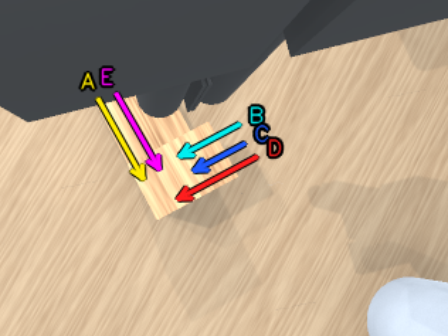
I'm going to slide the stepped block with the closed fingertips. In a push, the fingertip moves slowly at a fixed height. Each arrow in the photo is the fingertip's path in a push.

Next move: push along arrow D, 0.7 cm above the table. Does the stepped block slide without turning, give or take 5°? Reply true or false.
false
